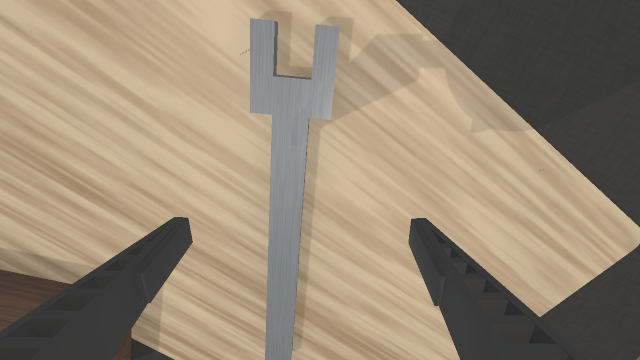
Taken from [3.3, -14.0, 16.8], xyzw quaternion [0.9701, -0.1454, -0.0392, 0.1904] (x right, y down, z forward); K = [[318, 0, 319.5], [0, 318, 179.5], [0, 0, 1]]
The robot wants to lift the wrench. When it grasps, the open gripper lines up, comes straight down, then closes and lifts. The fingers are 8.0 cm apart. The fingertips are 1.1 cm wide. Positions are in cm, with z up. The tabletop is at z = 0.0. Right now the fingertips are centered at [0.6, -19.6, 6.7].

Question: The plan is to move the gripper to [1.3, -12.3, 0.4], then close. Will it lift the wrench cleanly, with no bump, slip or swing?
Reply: No.

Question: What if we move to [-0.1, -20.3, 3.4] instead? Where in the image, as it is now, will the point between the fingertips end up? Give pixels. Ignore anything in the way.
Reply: [295, 209]

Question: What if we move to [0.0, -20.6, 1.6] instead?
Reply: [302, 197]
